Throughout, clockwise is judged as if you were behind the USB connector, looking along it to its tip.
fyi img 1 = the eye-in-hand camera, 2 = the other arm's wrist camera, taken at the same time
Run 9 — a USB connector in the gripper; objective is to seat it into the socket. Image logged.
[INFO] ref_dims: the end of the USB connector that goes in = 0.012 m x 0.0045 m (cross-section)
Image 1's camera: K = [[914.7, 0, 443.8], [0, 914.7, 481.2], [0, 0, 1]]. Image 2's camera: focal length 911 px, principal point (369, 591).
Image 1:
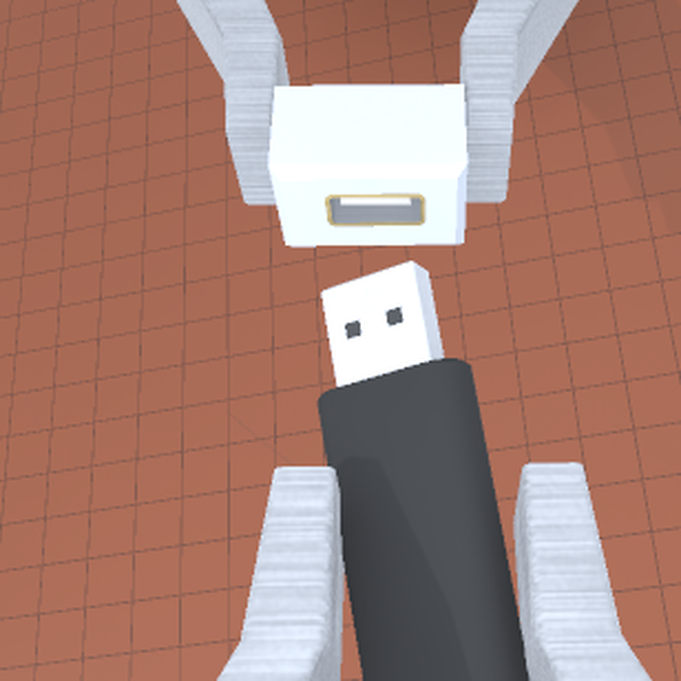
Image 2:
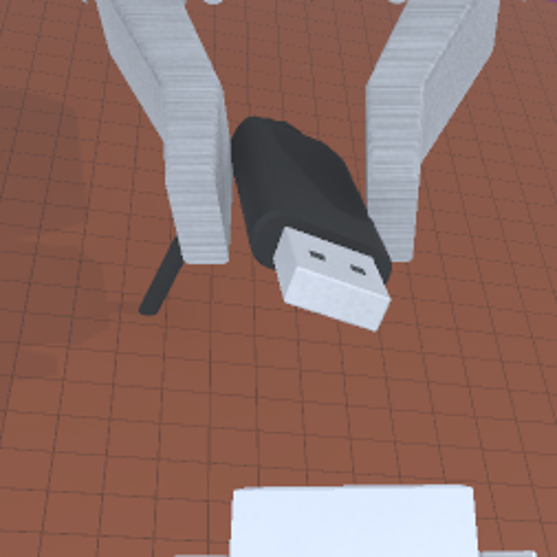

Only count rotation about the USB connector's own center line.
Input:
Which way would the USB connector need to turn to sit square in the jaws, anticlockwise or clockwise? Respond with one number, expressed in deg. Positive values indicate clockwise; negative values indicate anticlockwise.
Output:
24
